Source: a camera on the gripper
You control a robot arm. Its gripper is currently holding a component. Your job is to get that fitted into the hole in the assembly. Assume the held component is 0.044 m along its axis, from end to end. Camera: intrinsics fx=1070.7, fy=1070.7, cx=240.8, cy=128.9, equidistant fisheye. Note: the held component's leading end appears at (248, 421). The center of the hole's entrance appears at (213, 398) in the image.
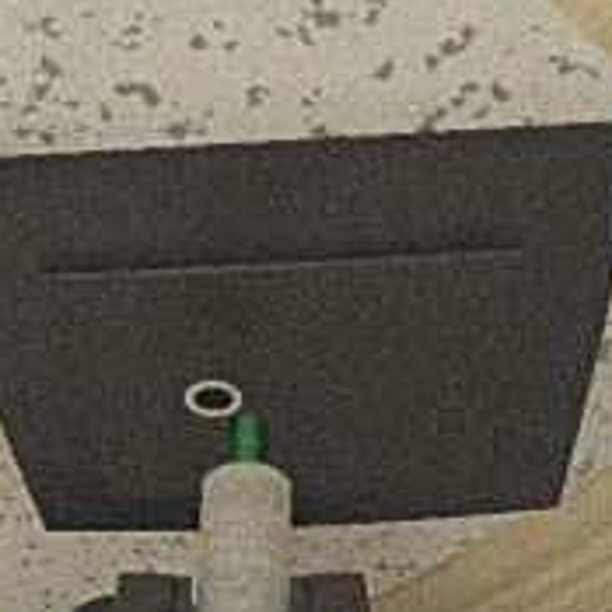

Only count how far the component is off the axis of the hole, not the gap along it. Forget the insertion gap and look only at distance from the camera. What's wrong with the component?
Too close to the camera.
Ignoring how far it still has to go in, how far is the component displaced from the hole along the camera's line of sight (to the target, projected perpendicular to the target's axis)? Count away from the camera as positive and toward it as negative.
-5.4 mm
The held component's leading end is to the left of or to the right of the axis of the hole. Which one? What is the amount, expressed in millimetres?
Right, 5.2 mm
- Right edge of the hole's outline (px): (233, 399)
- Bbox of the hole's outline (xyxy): [192, 386, 233, 410]
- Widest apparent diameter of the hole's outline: 41 px
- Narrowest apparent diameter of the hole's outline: 25 px
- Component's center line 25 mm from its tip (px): (243, 577)
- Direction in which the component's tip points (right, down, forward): [0.03, -0.62, 0.79]
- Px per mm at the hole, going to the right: 6.7
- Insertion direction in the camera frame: [0.01, -0.62, 0.79]
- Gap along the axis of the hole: 8.0 mm
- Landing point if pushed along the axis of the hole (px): (249, 377)
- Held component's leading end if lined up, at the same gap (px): (211, 442)
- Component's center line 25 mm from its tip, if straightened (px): (247, 577)
